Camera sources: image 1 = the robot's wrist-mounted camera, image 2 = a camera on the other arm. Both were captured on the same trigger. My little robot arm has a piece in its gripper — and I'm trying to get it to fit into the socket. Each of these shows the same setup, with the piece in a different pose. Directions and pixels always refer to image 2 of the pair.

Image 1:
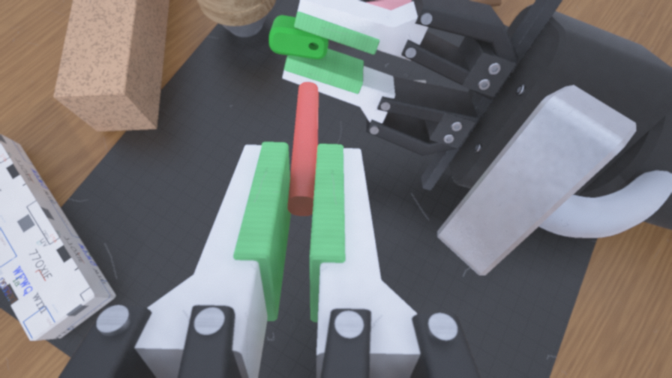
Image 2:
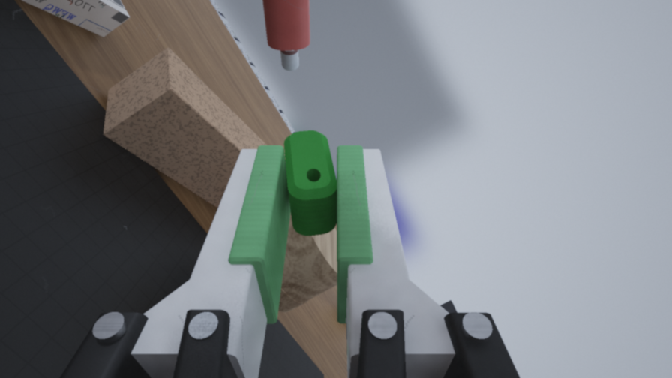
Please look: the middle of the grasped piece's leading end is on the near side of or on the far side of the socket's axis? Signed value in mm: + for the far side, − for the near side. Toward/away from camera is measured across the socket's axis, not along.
-0.2

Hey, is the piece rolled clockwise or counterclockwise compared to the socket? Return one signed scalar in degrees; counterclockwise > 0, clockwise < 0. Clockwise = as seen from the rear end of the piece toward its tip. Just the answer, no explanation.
0

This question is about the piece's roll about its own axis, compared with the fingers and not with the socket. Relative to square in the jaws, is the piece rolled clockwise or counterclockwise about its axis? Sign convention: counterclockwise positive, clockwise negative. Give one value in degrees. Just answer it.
-6

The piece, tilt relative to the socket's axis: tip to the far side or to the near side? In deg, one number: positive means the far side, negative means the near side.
2
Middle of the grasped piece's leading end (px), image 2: [290, 64]

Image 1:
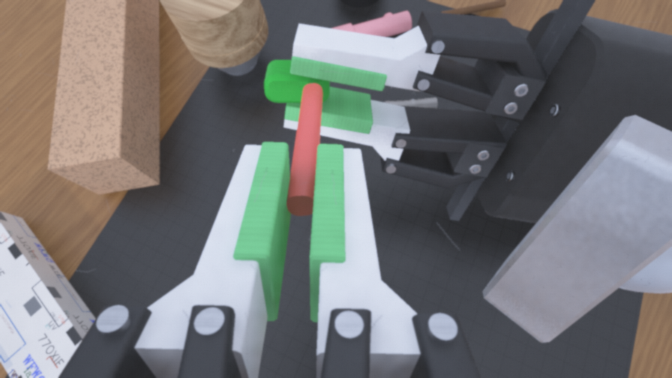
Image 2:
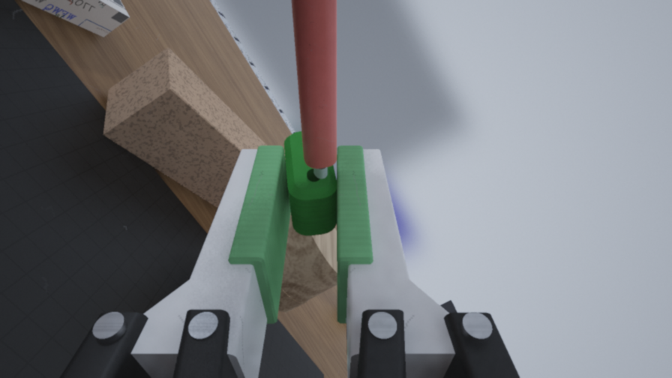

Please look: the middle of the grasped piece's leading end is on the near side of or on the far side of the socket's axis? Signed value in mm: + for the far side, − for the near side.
0.4

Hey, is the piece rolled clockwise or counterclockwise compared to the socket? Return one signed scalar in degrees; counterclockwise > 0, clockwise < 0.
8

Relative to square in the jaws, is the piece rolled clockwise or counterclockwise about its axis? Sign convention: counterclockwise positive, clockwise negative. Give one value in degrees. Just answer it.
8

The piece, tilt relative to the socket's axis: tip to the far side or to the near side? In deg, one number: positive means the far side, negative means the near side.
-3
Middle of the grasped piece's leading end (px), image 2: [320, 173]

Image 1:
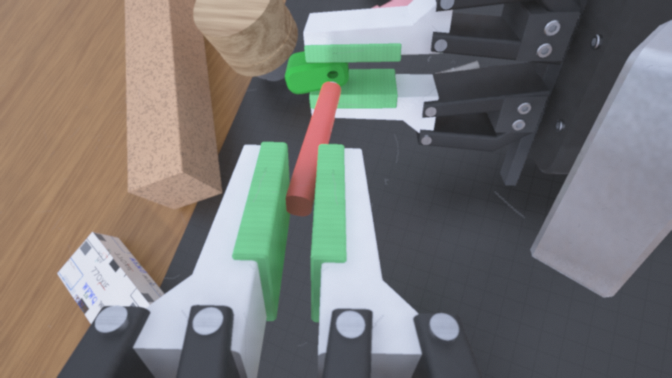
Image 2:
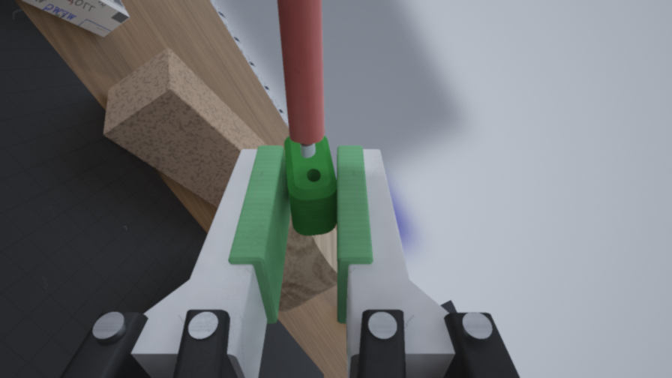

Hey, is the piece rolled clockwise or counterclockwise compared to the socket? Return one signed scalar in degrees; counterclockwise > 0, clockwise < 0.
-19

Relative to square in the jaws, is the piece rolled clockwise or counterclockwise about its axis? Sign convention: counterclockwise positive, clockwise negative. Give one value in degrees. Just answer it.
-5

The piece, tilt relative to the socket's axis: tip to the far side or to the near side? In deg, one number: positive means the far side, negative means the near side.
-7
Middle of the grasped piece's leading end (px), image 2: [308, 152]

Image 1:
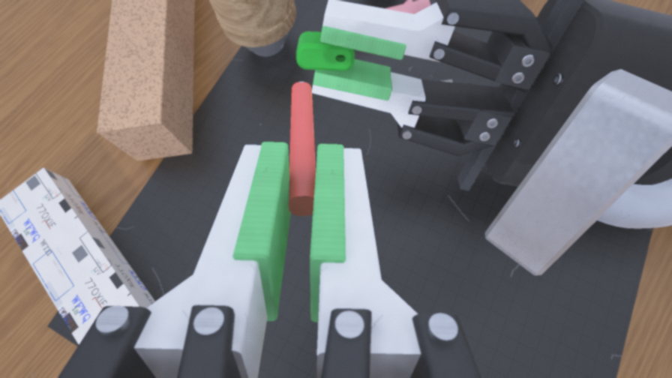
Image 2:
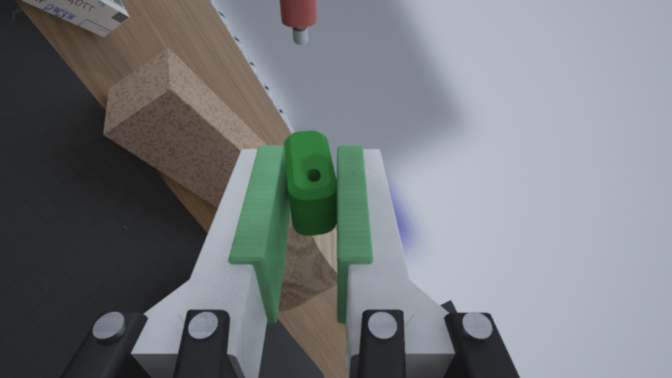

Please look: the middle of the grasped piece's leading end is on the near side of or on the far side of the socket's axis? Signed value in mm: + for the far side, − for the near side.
15.6

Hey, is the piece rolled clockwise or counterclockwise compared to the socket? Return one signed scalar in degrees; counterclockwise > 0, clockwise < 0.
0

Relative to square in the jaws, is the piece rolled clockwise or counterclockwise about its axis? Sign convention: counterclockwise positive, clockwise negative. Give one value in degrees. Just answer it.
0

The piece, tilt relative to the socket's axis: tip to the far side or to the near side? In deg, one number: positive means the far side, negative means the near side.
4
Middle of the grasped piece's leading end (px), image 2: [300, 40]

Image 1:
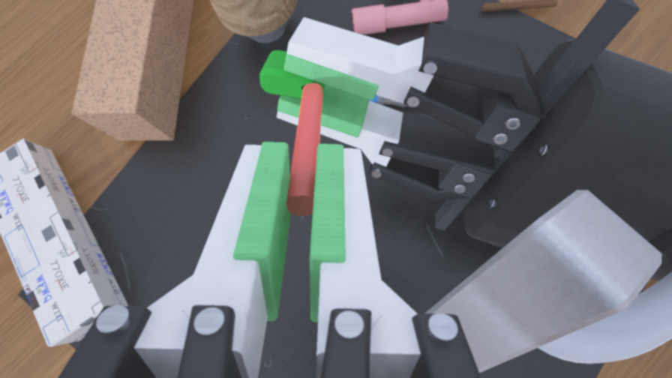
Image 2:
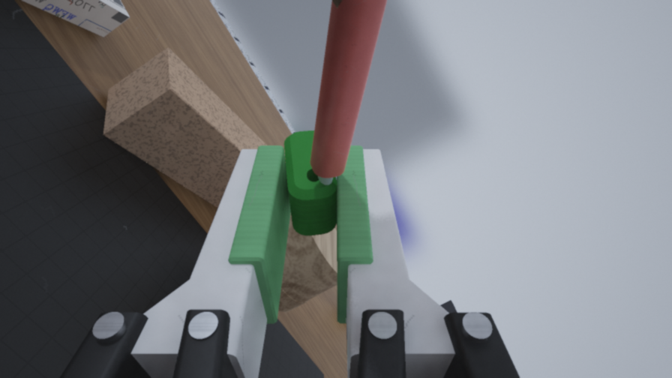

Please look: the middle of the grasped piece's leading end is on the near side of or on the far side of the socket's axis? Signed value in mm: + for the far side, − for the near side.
-2.7

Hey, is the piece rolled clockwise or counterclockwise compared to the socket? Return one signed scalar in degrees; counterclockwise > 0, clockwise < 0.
13

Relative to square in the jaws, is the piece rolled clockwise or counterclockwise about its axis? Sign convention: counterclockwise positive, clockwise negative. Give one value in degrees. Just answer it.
9

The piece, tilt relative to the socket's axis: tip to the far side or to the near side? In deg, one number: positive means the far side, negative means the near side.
7
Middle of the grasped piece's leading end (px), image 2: [324, 178]

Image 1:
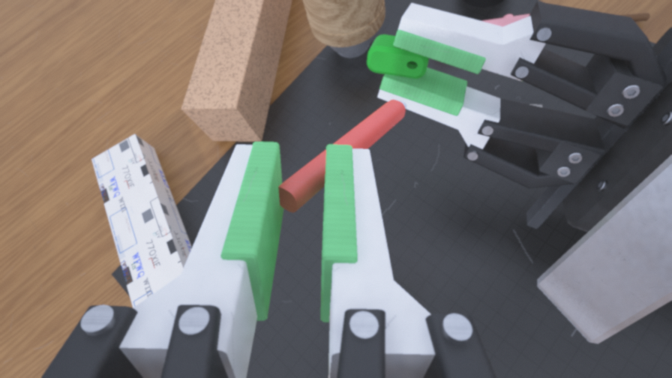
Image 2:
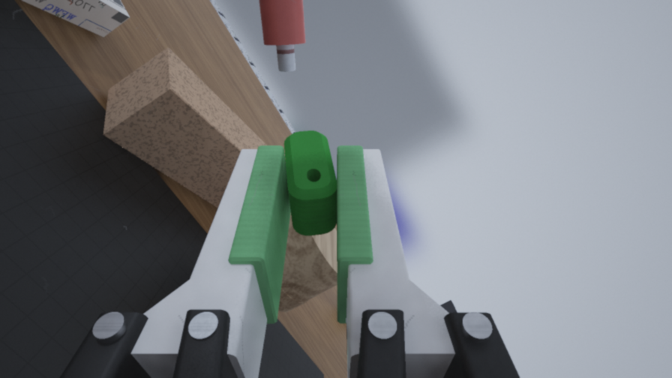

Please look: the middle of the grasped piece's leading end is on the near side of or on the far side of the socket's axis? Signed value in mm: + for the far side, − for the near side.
-0.3

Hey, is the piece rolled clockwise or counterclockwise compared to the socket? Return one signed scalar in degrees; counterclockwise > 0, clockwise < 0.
0

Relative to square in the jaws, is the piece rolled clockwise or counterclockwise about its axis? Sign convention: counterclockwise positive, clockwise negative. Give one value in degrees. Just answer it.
0

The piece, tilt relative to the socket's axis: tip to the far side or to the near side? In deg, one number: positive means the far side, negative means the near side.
-20
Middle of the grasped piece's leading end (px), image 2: [287, 70]
